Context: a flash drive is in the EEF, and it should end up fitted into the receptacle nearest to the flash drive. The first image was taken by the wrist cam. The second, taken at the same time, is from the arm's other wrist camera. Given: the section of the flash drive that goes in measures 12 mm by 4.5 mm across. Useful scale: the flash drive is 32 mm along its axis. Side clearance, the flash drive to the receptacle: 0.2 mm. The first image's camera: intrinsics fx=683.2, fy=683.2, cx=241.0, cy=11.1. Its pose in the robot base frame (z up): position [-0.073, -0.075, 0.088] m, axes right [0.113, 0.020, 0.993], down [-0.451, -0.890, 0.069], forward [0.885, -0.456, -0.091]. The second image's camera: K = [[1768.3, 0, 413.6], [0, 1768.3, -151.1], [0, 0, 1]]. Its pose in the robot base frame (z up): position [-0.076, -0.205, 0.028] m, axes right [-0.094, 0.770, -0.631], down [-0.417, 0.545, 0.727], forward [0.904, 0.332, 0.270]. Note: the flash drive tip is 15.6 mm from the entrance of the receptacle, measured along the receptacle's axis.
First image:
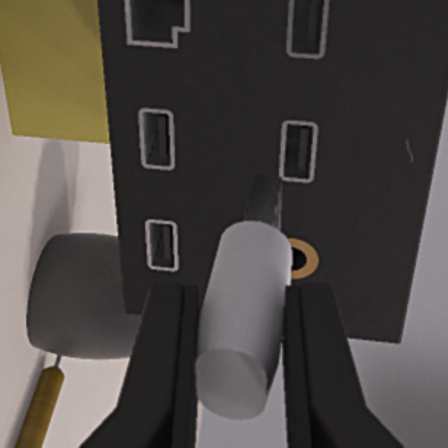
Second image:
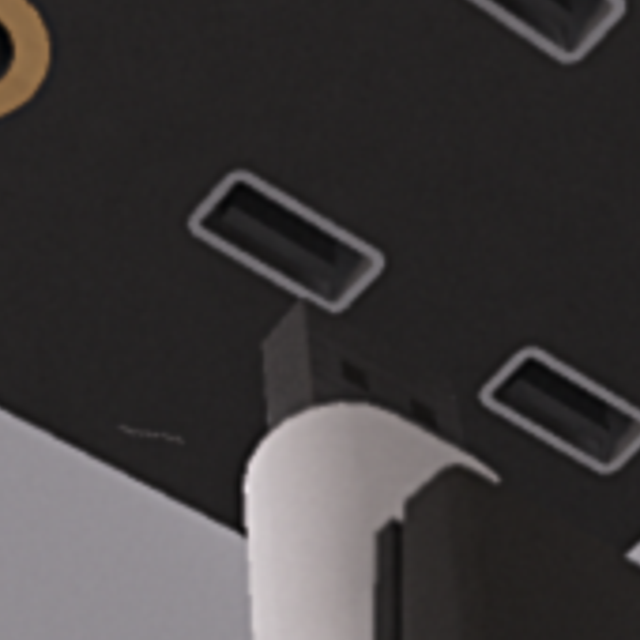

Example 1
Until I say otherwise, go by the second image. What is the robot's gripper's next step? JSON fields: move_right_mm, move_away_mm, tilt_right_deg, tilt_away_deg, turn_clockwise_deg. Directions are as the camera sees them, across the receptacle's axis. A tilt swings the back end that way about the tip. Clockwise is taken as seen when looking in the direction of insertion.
{"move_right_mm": -4.2, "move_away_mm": 2.2, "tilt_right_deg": -2, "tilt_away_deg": 3, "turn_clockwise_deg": 1}
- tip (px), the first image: [267, 202]
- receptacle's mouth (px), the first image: [298, 152]
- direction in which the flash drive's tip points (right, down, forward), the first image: [0.17, -0.45, 0.87]
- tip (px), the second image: [357, 360]
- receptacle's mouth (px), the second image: [287, 242]
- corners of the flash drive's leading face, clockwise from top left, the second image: [302, 292], [452, 377], [410, 426], [260, 343]
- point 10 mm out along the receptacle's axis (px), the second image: [291, 335]
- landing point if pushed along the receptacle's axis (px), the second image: [344, 212]
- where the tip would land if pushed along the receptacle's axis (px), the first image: [274, 142]
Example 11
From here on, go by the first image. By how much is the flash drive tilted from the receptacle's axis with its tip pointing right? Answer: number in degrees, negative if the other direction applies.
3.6
